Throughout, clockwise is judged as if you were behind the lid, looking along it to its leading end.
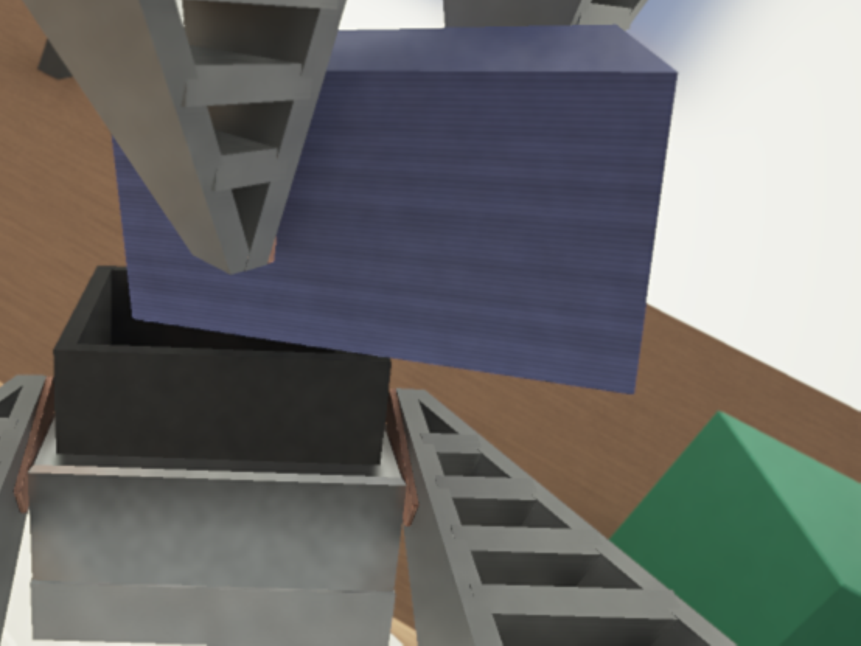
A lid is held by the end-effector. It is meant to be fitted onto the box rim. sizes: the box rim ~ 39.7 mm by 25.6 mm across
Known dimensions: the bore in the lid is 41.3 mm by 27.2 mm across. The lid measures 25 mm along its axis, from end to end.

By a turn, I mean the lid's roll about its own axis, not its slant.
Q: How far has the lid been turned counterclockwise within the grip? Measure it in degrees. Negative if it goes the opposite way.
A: 27

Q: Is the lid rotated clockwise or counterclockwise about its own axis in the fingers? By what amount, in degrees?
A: 27° counterclockwise
